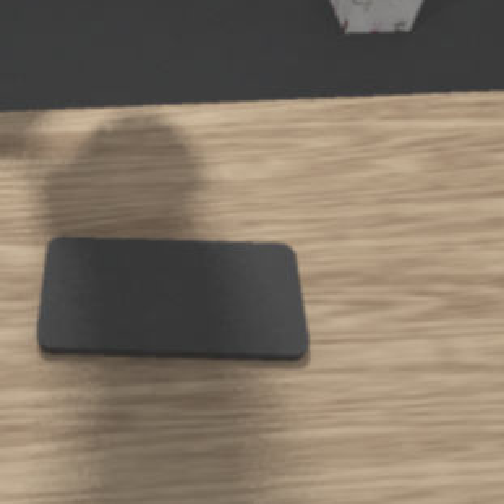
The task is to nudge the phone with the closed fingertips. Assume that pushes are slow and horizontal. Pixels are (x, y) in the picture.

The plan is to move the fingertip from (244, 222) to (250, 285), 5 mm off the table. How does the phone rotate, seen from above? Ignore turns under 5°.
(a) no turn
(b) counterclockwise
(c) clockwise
c
